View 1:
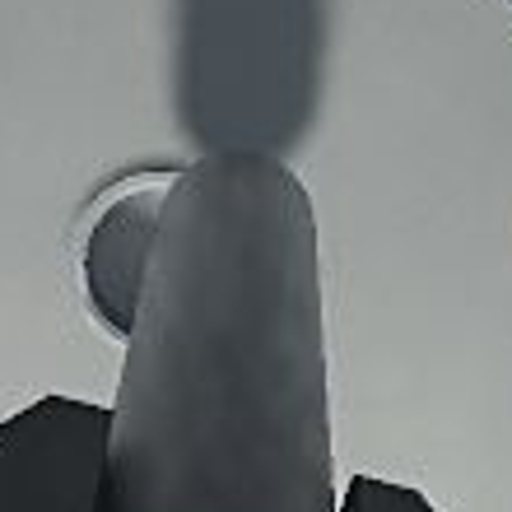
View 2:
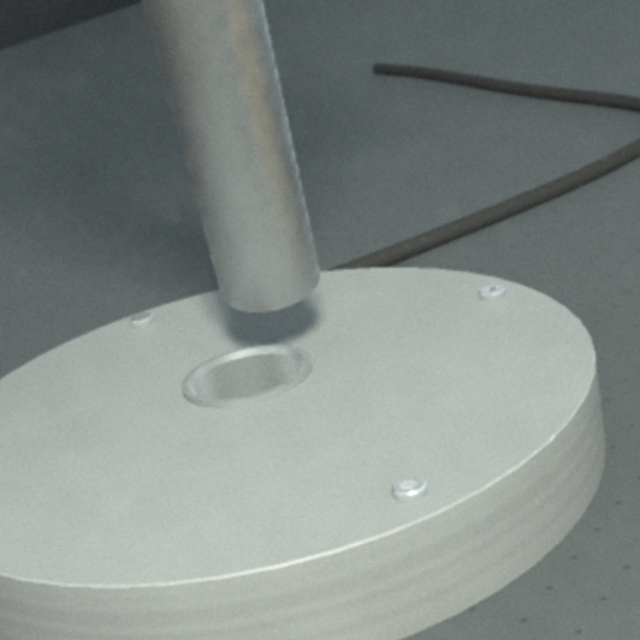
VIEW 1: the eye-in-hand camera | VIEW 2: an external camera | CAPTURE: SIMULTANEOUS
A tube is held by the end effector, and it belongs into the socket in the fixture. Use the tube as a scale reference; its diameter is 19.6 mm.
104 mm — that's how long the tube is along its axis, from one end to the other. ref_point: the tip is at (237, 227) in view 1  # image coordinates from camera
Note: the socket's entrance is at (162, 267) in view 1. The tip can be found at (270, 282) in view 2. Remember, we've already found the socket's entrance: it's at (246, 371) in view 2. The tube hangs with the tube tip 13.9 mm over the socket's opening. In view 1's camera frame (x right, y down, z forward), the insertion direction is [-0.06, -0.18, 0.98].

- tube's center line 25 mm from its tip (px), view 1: (231, 293)
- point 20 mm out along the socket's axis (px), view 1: (160, 281)
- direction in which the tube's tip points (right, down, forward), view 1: [0.00, -0.40, 0.92]
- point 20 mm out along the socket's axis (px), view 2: (223, 274)
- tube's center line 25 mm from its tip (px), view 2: (242, 168)
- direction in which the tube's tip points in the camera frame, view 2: [0.17, 0.77, 0.62]
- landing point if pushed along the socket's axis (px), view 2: (284, 348)
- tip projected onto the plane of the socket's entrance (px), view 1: (233, 220)
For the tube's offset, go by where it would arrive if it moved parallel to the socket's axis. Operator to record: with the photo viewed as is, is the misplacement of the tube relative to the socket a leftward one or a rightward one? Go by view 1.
Rightward
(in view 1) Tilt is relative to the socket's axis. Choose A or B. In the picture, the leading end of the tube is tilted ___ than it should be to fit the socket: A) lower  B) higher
B
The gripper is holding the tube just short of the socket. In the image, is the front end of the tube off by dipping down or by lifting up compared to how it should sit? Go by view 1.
up
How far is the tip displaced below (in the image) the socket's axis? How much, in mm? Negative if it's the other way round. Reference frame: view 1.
-6.2
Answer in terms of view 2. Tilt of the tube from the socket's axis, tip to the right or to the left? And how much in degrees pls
right, 1°
